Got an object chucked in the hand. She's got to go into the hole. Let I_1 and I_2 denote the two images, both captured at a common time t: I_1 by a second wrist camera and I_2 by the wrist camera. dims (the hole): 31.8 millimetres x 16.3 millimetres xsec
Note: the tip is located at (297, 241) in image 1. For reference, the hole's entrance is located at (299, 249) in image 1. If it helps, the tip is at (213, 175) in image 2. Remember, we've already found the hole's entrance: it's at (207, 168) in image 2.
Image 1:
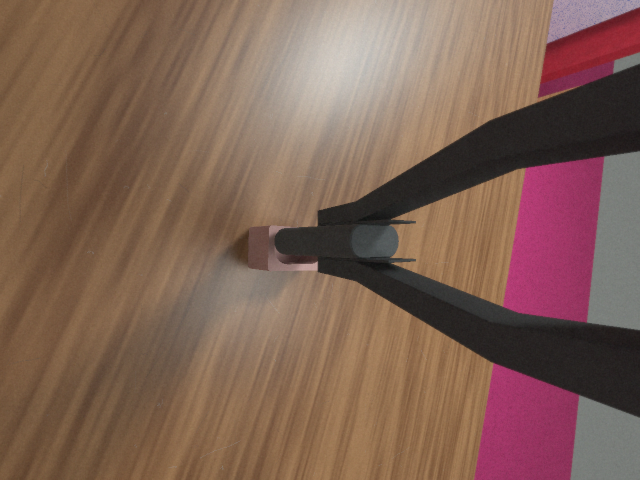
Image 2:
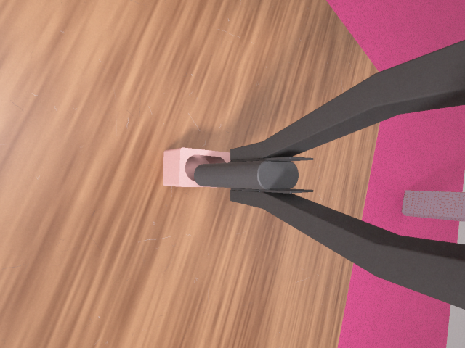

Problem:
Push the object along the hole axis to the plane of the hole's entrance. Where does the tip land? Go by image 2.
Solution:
(211, 175)
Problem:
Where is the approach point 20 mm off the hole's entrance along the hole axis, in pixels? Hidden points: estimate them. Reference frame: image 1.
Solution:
(323, 249)
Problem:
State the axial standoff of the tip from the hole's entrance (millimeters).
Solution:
2.2
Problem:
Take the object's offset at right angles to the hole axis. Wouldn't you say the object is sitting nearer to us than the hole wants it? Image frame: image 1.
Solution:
Yes
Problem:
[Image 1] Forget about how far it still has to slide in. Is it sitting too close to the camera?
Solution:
Yes
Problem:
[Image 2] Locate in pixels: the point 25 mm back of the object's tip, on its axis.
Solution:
(239, 175)
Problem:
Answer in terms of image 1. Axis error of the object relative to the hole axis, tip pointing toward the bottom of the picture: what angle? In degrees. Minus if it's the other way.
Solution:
0
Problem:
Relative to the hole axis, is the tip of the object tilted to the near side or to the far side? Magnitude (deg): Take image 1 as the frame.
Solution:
0 deg
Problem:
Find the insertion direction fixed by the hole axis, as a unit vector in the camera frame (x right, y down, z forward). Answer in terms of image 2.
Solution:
[-0.63, 0.00, 0.78]
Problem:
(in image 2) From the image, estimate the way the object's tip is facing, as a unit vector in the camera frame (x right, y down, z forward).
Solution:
[-0.63, 0.01, 0.78]
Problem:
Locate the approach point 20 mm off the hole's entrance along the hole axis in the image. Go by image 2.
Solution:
(226, 167)
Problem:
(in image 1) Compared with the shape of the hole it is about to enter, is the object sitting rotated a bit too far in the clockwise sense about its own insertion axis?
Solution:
No
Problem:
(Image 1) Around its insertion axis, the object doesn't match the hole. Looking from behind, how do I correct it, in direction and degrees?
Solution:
Clockwise by 2°
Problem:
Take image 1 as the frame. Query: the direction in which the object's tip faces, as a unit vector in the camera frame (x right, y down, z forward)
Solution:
[-0.63, 0.00, 0.78]
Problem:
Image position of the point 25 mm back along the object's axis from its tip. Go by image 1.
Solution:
(328, 241)
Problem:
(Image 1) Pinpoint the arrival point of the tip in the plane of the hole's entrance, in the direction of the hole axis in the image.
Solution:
(295, 241)
